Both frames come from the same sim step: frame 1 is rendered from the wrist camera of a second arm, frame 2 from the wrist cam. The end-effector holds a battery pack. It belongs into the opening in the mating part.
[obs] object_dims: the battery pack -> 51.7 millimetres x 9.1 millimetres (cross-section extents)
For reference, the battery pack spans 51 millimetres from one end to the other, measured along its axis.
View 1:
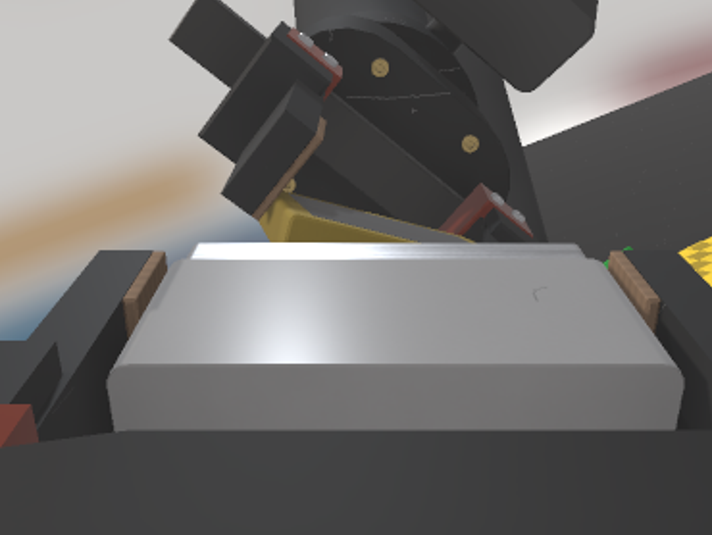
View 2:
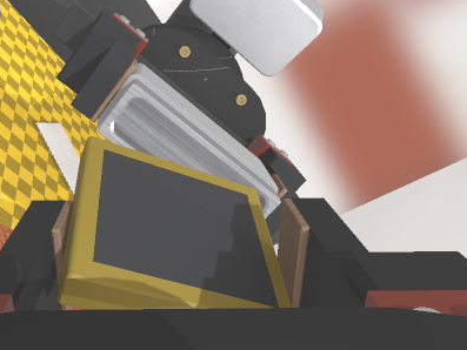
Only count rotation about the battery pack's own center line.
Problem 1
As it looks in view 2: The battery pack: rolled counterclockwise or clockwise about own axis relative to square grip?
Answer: Clockwise

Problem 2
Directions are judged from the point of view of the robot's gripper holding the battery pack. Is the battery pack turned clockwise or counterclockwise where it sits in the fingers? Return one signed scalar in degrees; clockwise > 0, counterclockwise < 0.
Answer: 23
